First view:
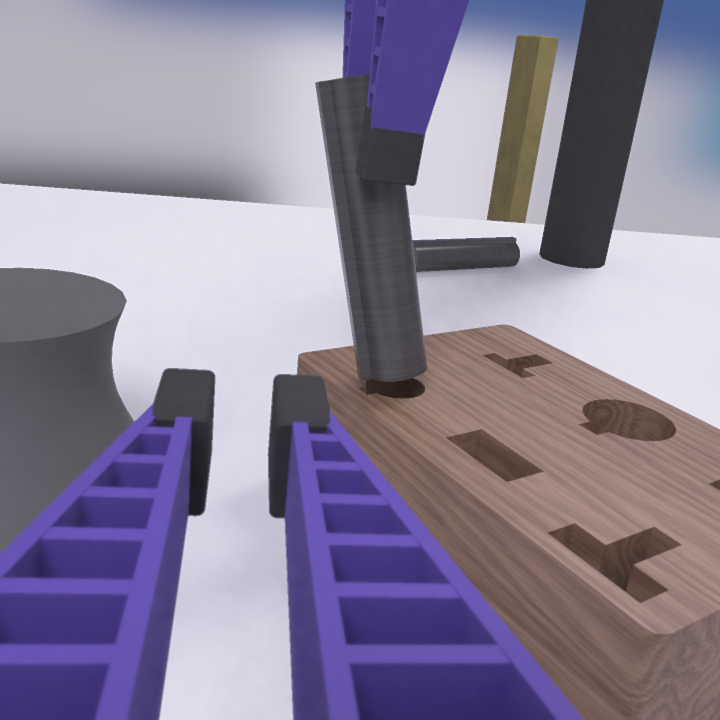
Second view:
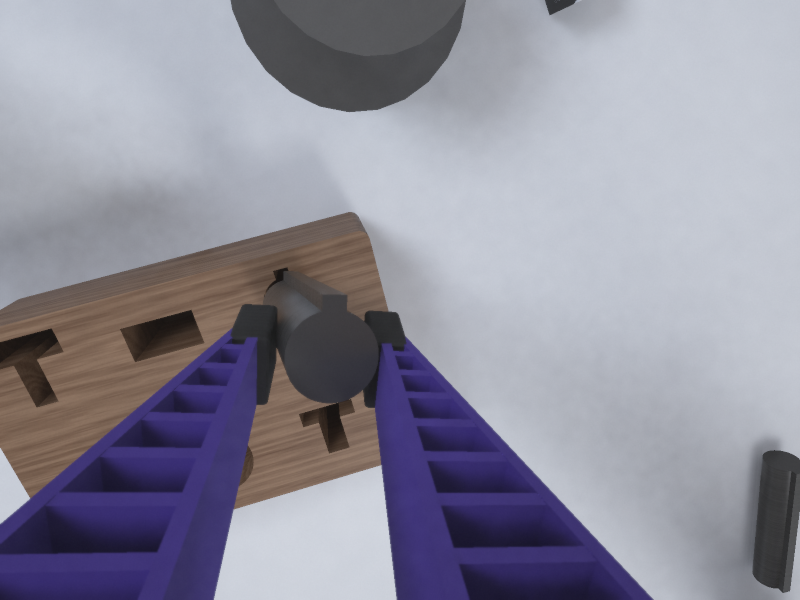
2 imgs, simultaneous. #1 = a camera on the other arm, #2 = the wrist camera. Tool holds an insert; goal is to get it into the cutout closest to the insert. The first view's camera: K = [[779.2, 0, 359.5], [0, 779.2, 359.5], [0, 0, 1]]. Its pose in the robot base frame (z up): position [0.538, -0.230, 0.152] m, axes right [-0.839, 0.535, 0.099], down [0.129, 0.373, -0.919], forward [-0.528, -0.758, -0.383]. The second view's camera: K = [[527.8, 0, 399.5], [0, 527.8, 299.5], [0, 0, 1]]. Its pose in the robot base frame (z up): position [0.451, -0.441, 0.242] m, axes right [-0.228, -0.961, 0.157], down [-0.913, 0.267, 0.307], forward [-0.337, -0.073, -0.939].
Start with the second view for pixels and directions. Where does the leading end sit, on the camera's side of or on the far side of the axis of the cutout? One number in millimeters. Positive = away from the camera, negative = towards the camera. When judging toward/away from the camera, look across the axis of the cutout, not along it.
0
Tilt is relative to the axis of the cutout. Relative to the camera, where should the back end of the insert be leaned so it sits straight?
Away from the camera
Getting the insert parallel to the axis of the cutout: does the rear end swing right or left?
Left
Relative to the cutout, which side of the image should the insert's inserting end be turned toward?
Right
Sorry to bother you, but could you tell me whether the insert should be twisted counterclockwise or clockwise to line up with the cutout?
Counterclockwise
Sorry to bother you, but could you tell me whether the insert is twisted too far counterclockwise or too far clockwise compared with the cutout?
Clockwise
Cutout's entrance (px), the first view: (395, 385)
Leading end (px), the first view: (397, 370)
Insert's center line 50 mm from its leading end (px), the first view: (378, 218)
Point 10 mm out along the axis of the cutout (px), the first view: (399, 357)
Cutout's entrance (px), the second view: (290, 301)
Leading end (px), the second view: (289, 305)
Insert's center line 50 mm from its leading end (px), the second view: (306, 326)
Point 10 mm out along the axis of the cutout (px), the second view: (289, 309)
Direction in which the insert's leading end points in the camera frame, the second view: [-0.29, -0.10, 0.95]
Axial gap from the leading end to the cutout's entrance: 5 mm
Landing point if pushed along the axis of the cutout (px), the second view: (290, 301)
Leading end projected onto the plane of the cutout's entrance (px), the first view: (395, 385)
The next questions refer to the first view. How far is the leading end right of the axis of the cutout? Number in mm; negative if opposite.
0
